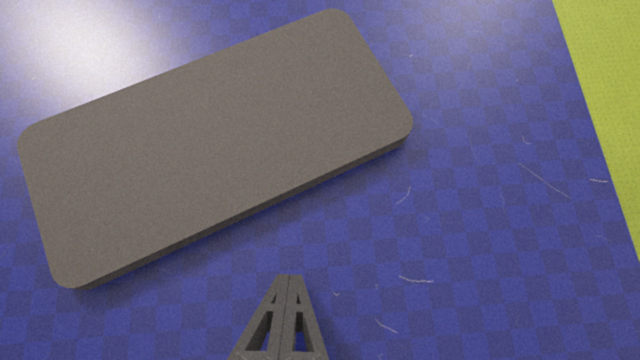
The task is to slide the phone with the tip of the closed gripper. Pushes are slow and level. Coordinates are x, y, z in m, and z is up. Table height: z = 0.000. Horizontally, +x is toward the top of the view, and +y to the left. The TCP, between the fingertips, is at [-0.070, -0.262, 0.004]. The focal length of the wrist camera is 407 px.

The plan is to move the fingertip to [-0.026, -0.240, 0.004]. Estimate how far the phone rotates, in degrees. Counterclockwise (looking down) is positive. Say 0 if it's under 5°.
0
